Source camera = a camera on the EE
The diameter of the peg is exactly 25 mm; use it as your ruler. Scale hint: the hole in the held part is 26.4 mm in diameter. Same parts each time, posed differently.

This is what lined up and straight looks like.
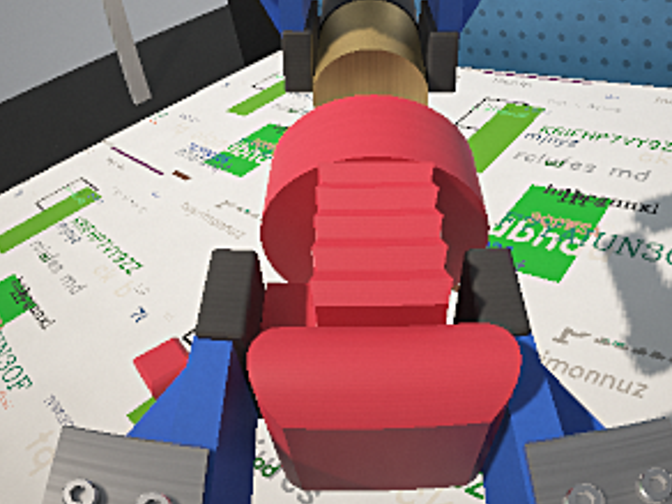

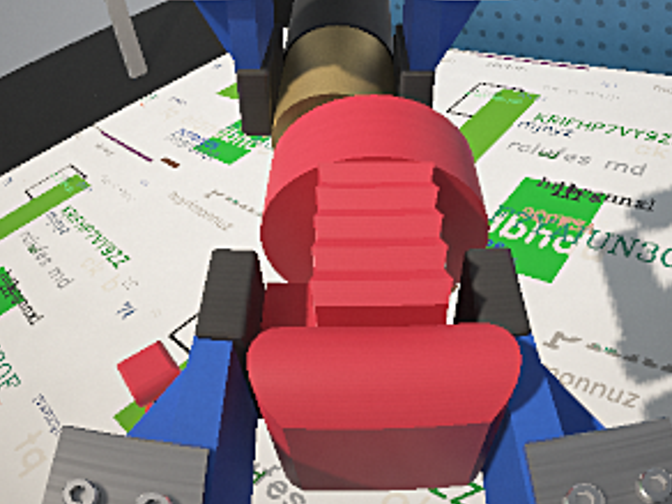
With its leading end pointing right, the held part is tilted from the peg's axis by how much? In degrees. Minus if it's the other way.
0.3
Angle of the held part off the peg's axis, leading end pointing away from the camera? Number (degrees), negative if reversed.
2.9
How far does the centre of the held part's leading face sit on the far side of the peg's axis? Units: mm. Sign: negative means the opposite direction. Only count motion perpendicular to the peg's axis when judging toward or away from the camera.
-0.8
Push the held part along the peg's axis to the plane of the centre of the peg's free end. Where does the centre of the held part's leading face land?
(371, 142)

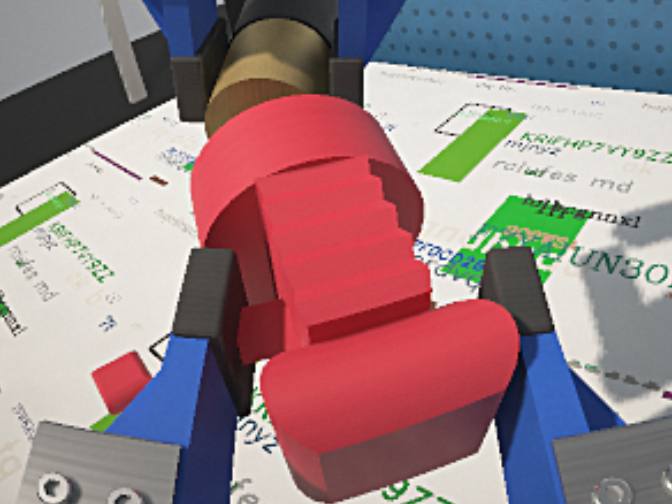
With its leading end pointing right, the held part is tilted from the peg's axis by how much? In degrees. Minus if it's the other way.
-19.0
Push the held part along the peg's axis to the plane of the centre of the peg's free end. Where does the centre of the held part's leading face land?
(298, 133)

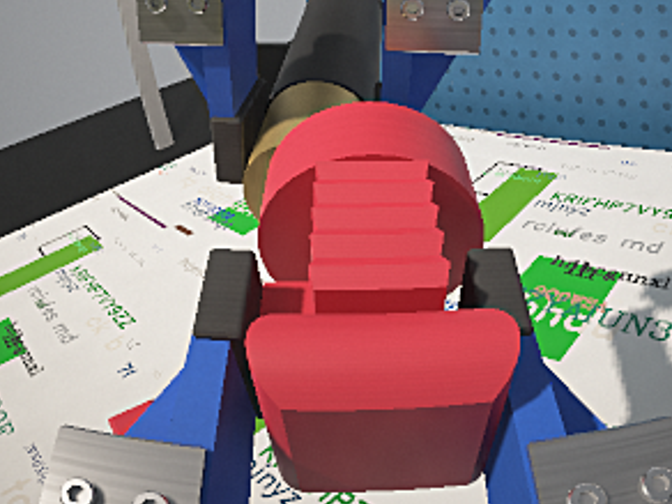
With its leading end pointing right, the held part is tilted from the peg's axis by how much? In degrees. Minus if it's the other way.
-4.0
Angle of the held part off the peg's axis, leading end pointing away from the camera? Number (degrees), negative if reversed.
0.8
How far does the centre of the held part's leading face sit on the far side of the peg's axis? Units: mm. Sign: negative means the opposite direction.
-7.1
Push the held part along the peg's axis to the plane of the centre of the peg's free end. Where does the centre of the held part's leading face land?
(369, 176)

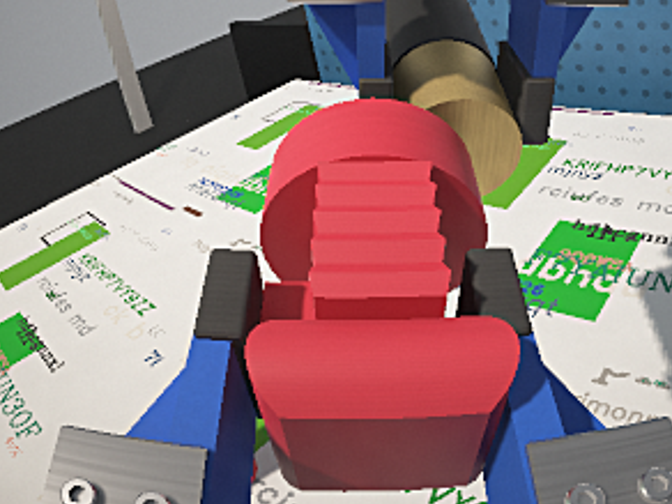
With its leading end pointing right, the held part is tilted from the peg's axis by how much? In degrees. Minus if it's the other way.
0.0
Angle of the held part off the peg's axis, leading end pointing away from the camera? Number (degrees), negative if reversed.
0.0
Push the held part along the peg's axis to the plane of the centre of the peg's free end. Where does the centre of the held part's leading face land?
(371, 161)

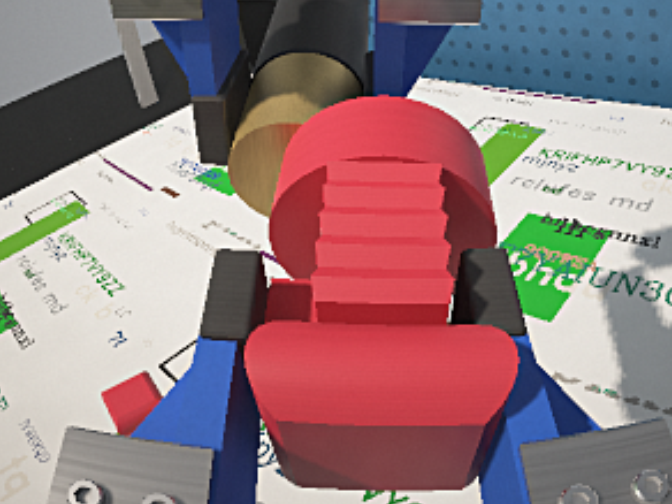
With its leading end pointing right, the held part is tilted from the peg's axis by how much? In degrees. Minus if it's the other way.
1.6
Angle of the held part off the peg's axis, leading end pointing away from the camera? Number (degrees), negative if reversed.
0.3
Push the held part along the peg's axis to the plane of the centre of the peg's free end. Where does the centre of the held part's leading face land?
(383, 177)

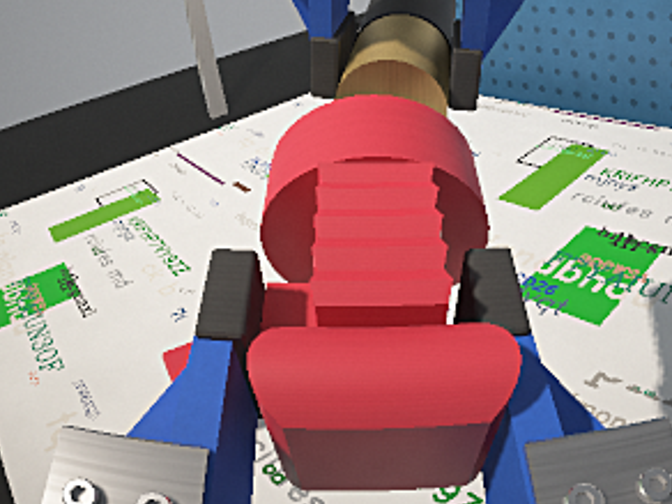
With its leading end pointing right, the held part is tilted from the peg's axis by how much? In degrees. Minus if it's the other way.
-9.6
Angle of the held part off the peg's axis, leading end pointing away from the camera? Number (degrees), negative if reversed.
-1.5
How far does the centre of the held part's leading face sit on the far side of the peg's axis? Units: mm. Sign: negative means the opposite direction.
-2.1
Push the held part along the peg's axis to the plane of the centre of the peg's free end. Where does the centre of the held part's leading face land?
(390, 101)

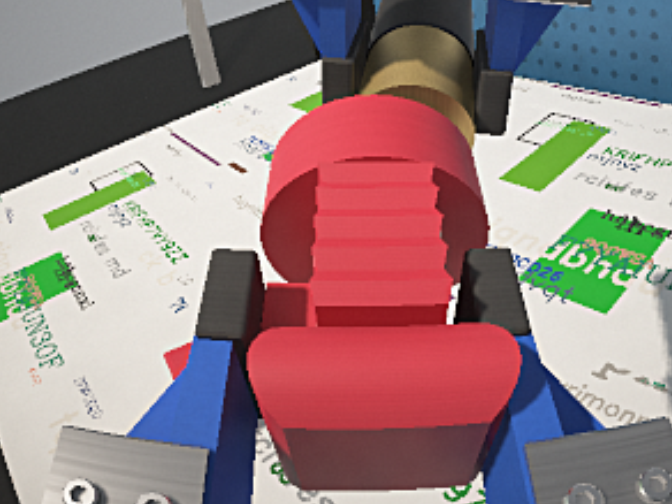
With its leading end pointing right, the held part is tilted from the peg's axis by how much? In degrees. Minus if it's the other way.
-8.1
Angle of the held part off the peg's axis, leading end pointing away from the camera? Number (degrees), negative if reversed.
1.1
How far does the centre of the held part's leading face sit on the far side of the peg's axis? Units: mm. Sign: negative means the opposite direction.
-0.4
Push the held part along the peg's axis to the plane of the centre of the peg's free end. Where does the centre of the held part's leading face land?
(381, 131)
